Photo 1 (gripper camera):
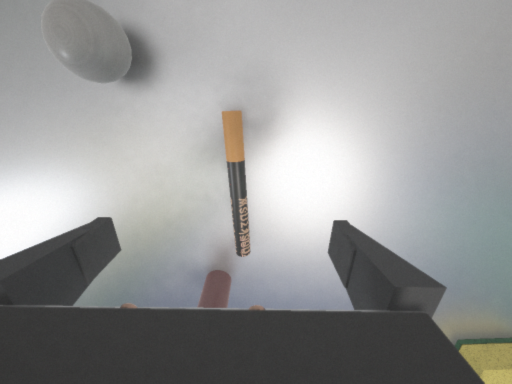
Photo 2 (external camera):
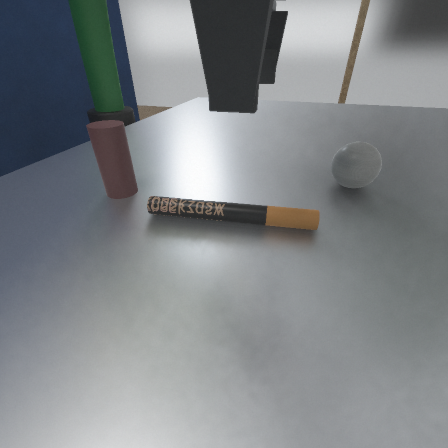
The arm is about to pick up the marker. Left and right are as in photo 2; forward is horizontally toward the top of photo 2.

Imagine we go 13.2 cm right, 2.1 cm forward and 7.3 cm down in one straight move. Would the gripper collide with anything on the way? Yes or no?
Yes
